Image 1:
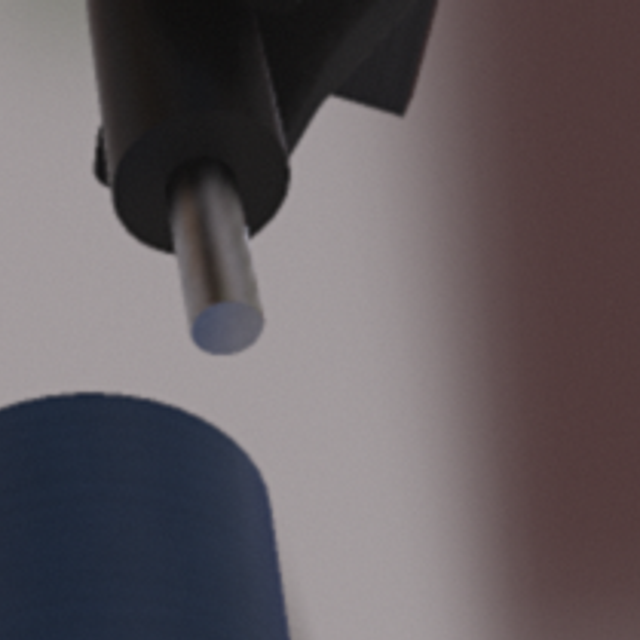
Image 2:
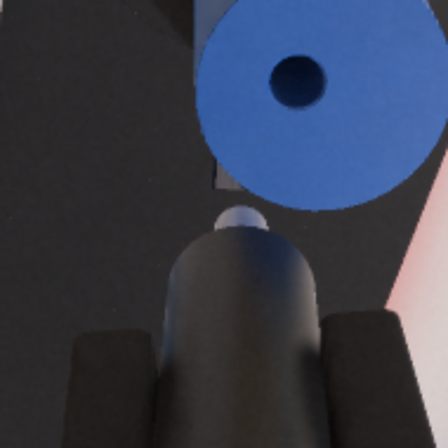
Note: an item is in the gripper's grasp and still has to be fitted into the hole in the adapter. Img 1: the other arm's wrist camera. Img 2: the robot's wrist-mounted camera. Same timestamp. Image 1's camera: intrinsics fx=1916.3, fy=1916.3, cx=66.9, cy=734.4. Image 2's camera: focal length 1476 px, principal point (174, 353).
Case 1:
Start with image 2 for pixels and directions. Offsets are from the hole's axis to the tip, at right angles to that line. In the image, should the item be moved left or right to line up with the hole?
Right
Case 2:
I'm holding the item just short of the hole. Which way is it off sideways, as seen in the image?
Left.
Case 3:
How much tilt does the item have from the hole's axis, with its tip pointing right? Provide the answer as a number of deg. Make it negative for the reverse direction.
1
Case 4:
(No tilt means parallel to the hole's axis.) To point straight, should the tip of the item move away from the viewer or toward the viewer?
toward
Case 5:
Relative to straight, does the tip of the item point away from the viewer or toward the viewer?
away
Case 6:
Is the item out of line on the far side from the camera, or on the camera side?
On the far side from the camera, 10.2 mm.
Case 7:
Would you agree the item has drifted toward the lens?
No
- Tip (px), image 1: (227, 328)
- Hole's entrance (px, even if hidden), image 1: (67, 504)
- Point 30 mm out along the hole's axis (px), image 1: (51, 217)
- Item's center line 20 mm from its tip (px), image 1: (192, 140)
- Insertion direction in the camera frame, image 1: [0.04, 0.80, -0.60]
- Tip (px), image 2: (240, 229)
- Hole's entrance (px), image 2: (296, 82)
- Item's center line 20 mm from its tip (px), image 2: (241, 319)
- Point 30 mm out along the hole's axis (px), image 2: (320, 204)
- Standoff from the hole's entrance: 10.5 mm
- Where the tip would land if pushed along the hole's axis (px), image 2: (237, 187)
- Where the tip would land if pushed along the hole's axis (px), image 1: (241, 438)
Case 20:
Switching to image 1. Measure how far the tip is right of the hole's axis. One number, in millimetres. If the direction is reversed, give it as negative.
11.7
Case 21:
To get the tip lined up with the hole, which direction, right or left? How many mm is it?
11.7 mm left
